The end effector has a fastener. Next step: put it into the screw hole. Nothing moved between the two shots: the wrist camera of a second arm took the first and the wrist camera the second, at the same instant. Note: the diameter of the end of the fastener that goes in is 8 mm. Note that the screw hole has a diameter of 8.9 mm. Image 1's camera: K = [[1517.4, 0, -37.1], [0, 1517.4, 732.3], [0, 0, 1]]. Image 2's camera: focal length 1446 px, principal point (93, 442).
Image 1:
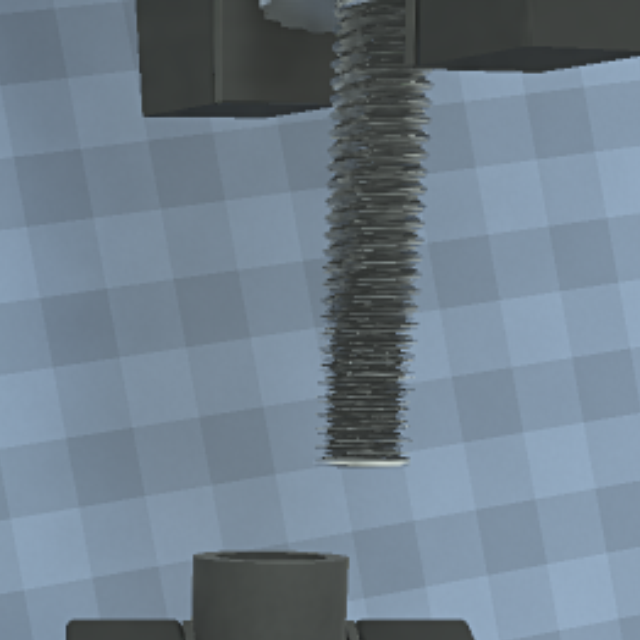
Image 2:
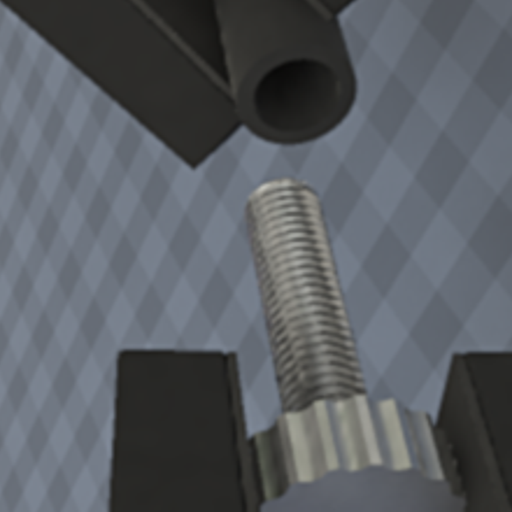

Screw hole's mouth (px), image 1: (270, 556)
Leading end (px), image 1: (361, 466)
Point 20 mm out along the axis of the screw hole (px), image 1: (280, 299)
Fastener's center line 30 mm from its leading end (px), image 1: (382, 76)
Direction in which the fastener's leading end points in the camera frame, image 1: [0.00, 0.98, 0.20]
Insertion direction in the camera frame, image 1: [0.00, 0.98, 0.19]
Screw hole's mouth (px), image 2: (296, 96)
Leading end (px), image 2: (281, 206)
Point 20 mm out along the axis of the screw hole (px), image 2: (329, 225)
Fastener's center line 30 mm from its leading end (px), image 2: (329, 425)
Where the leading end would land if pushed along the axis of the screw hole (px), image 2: (272, 162)
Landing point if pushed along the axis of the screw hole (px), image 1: (357, 553)
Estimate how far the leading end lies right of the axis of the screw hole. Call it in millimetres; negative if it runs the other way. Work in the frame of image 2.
-4.0
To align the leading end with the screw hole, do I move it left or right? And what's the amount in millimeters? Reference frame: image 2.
Right, 4.0 mm
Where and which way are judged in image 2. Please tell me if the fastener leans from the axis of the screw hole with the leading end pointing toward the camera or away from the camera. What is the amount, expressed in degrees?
0°
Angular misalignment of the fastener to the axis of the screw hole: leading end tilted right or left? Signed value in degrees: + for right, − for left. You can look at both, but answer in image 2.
0
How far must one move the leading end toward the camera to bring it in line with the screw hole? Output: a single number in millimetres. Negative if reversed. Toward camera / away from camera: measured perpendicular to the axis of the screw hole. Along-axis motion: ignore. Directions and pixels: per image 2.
+7.6
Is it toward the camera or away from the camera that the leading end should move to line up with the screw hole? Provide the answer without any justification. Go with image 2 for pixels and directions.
Toward
